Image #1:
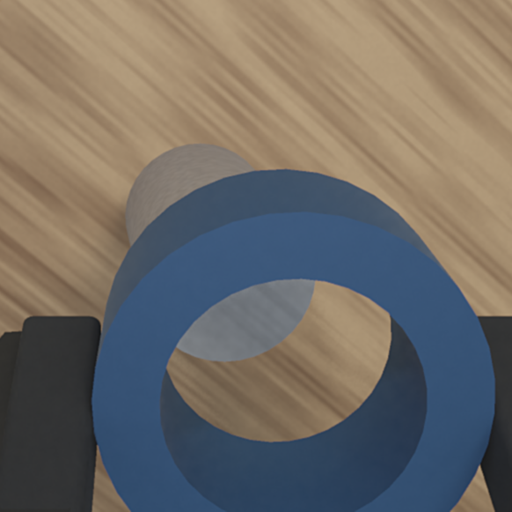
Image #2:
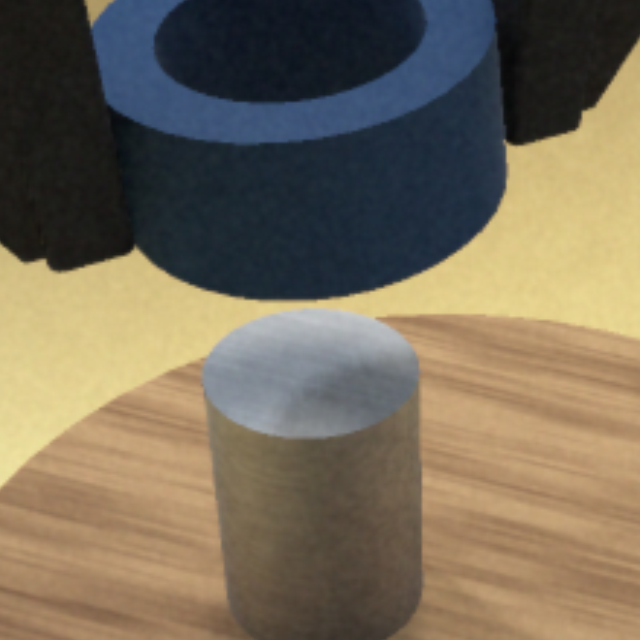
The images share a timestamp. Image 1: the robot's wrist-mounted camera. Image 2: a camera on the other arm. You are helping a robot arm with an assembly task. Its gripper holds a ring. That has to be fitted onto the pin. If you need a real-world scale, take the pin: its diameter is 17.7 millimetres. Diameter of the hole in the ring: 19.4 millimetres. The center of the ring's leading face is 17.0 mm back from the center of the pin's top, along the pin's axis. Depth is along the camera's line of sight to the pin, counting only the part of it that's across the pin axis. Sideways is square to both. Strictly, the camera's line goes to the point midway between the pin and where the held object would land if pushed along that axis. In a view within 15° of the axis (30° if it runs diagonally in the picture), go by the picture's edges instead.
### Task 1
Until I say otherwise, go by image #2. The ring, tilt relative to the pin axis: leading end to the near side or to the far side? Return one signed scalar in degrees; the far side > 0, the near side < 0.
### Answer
2

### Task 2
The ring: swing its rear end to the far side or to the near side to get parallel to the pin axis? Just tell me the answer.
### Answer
Far side

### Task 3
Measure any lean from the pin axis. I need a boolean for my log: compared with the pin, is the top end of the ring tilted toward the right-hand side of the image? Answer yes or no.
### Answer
no

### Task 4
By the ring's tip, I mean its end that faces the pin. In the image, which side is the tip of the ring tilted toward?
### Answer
Right

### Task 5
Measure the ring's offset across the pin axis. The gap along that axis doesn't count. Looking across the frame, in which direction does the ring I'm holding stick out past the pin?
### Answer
To the right.

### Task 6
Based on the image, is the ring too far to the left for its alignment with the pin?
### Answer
No

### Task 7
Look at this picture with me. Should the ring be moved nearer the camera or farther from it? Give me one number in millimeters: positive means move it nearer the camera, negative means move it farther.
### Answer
+0.7 mm
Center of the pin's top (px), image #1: (228, 278)
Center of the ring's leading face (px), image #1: (276, 336)
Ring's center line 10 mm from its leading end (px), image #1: (288, 387)
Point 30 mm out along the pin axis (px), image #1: (291, 406)
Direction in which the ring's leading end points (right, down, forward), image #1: [0.00, -0.23, 0.97]
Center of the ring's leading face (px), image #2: (317, 186)
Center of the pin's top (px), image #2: (311, 370)
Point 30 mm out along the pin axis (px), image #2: (290, 33)
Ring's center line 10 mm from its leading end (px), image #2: (297, 70)
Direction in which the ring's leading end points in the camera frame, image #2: [0.02, 0.72, 0.70]
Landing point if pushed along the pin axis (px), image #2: (327, 364)
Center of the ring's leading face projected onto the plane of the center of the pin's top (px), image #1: (242, 274)

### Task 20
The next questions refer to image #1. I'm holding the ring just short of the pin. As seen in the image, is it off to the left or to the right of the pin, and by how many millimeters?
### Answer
To the right, 1.4 mm

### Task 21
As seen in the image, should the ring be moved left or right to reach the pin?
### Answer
Left
